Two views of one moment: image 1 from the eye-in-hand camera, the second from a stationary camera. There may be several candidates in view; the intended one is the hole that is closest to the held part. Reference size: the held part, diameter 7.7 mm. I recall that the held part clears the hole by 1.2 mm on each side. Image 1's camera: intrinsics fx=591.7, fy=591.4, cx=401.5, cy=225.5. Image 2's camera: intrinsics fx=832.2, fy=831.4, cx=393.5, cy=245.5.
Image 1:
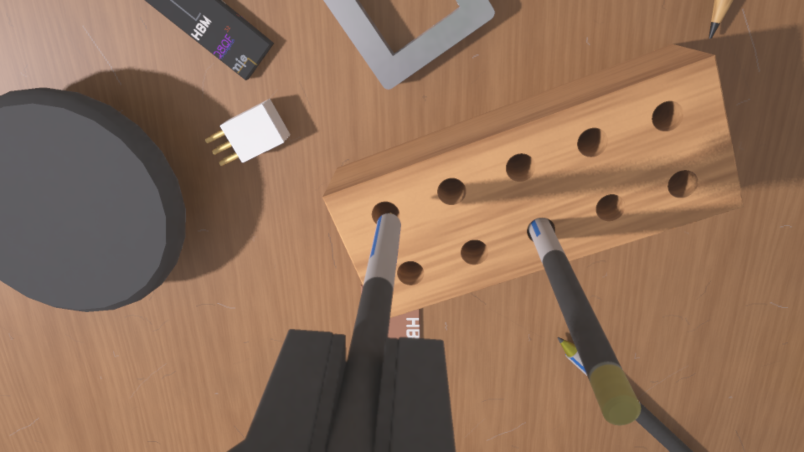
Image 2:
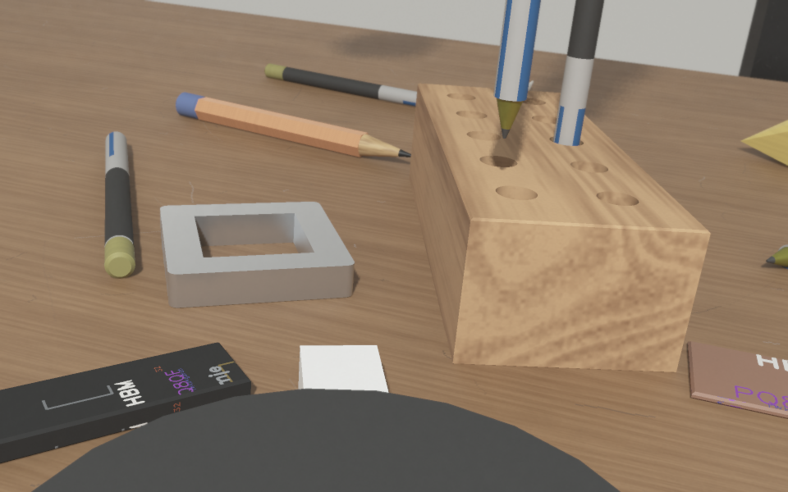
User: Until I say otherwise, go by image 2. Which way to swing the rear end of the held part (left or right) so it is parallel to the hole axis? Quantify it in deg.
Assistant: 0°

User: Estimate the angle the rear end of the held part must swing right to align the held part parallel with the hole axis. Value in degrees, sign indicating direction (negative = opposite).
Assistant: 0

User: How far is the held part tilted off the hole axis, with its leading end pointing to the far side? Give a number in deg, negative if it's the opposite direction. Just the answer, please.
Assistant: 0

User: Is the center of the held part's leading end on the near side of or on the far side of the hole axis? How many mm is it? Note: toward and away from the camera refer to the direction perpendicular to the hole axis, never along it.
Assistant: 3.3 mm to the far side
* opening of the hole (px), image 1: (385, 214)
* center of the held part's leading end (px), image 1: (390, 213)
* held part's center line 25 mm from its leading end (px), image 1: (385, 244)
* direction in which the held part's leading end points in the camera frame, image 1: [0.04, -0.38, 0.92]
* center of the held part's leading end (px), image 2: (504, 138)
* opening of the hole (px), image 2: (516, 192)
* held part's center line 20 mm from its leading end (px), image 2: (516, 53)
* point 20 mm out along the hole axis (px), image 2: (528, 110)
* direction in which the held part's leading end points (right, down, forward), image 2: [-0.08, 0.92, 0.39]
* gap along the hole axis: 12.0 mm
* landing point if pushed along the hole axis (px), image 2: (497, 185)
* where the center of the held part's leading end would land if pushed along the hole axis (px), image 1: (392, 201)

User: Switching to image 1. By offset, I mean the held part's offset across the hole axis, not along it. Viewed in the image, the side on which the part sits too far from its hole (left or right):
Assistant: Right

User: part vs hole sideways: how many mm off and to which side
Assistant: 1.7 mm, right

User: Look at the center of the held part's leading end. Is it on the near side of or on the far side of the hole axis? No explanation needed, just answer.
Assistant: near side
